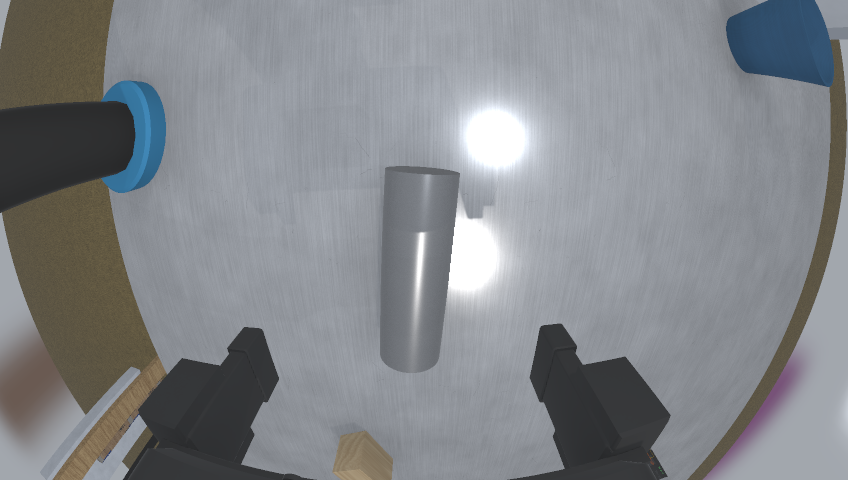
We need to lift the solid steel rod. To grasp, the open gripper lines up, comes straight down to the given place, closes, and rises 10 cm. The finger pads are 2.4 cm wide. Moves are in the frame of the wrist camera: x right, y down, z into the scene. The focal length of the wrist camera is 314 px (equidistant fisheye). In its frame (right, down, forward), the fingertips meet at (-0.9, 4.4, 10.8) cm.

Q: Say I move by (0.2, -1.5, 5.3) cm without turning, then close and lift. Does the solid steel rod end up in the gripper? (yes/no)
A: no
